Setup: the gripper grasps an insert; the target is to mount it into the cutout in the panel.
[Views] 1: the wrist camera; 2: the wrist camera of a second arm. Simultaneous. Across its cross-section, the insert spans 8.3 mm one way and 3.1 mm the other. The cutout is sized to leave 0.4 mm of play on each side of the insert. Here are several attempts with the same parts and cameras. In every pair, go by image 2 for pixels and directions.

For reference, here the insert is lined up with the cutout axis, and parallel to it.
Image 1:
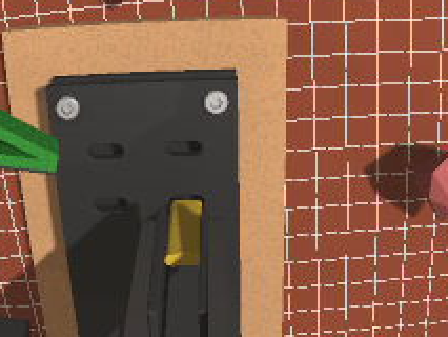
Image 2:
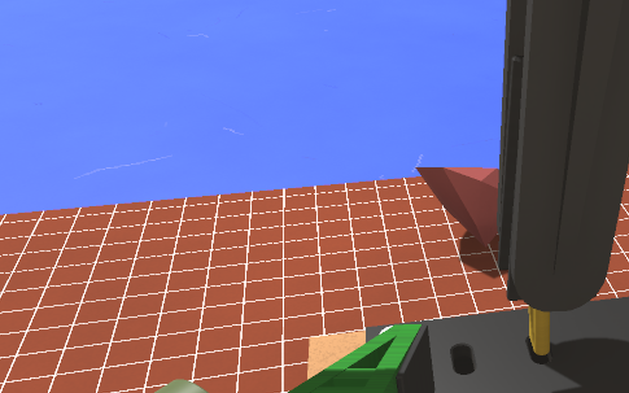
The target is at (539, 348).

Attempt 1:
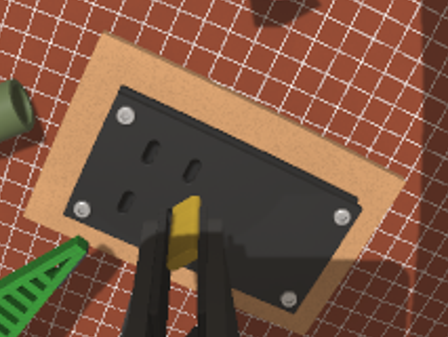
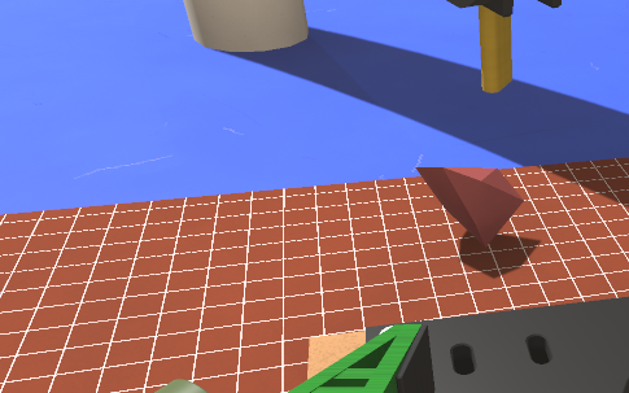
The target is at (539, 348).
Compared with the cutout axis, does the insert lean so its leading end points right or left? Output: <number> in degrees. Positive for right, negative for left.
0.0
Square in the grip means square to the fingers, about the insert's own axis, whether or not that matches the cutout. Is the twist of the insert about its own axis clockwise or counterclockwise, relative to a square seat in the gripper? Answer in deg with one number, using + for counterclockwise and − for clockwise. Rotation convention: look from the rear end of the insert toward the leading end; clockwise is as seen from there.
+30.8
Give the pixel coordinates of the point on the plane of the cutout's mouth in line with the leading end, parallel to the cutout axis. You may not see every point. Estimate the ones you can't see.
(505, 321)

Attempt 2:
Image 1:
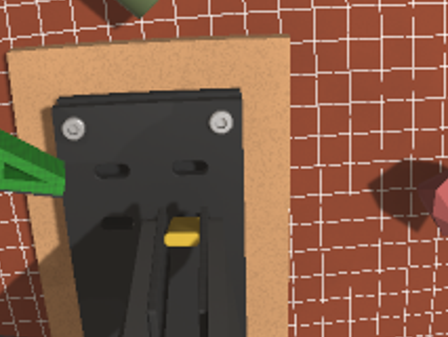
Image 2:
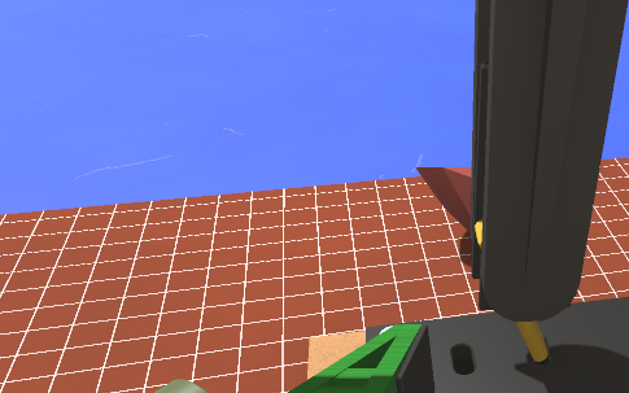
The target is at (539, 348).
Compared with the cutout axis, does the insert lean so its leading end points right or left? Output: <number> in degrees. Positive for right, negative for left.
+18.6
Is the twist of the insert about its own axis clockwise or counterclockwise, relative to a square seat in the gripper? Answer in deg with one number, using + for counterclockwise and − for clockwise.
-1.6
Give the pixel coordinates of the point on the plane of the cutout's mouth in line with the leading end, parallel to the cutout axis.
(538, 353)
